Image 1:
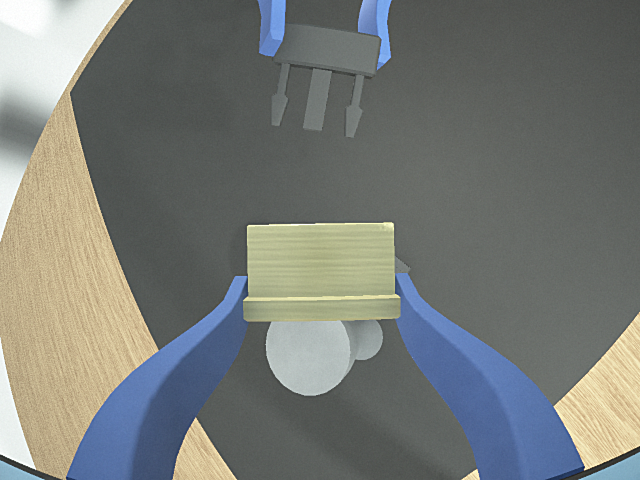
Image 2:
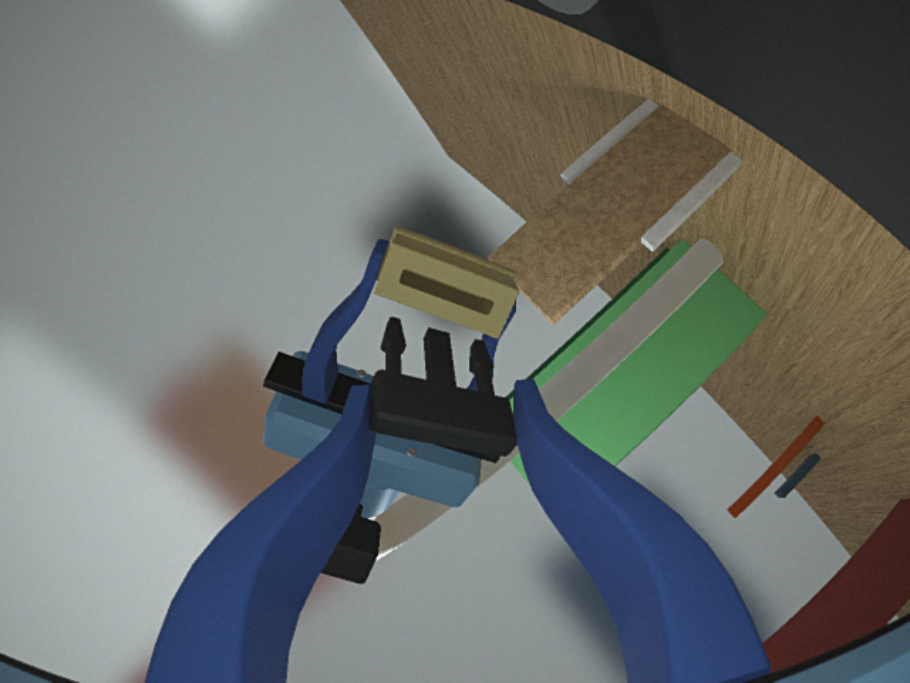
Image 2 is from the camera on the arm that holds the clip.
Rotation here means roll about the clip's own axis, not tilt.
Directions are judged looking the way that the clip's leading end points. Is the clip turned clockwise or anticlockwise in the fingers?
clockwise
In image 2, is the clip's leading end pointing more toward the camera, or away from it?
away
